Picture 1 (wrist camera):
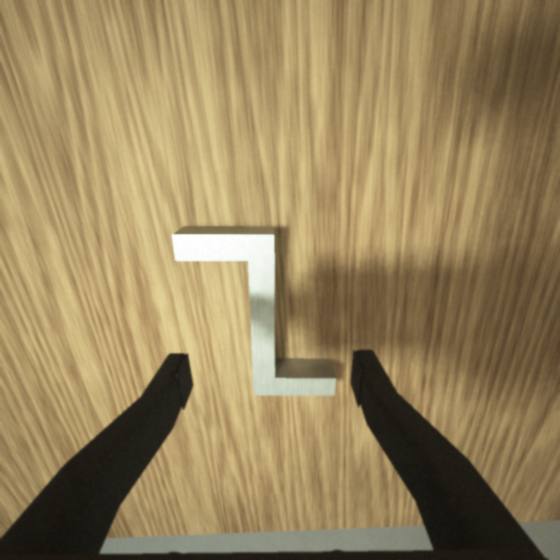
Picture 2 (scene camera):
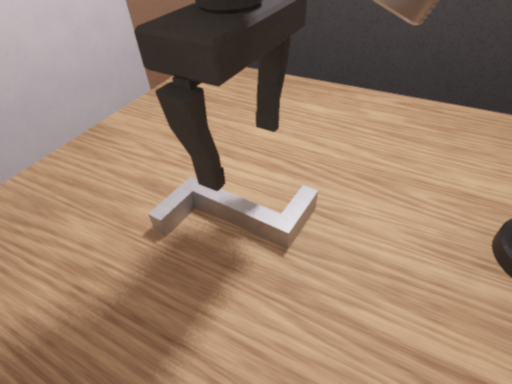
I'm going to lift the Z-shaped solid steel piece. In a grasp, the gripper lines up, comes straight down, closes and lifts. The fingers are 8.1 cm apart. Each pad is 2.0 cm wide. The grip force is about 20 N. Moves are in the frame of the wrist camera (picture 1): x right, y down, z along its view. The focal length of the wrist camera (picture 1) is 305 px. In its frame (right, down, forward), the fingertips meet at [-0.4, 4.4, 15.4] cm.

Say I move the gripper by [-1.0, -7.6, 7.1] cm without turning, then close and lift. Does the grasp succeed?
No

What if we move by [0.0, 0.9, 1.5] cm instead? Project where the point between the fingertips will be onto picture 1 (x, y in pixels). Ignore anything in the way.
[271, 376]

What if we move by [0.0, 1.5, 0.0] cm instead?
[271, 397]

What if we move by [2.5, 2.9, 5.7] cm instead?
[310, 386]

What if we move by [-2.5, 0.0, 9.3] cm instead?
[244, 334]
